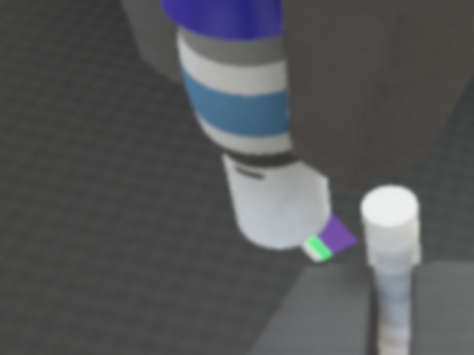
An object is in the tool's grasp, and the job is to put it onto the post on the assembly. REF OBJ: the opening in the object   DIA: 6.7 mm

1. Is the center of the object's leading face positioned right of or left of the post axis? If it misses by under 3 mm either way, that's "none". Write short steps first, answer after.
Leading end at (284, 214), post at (389, 205)
Gap along the axis ≈ 0.5 mm
Pushed straight on, it lands at (284, 217)
Its miss has a component of 105.4 px left
Scale that way ≈ 8.79 px/mm
Offset = 105.4 / 8.79 = 12.0 mm
So: Left

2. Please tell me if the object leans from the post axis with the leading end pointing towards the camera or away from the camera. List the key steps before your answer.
Leading end at (284, 214)
20 mm back along its center line: (262, 81)
If it were straight, that would be at (254, 72)
The difference has a component of 8.8 px towards the camera
At about 6.2 px/mm, that's 8.8 / 6.2 = 1.4 mm
Its rear end leans asin(1.4 / 20) = 4° that way, so its leading end points away from the camera
So: Away

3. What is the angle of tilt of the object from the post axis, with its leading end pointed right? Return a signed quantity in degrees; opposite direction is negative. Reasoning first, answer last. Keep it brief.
Leading end at (284, 214)
20 mm back along its center line: (262, 81)
If it were straight, that would be at (254, 72)
The difference has a component of 7.4 px right
At about 10.39 px/mm, that's 7.4 / 10.39 = 0.7 mm
Its rear end leans asin(0.7 / 20) = 2° that way, so its leading end points left
So: -2
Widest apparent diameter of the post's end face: 54 px
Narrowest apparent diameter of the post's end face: 38 px
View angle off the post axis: 45°
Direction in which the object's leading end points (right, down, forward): [-0.04, 0.64, 0.76]
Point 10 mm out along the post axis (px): (383, 140)
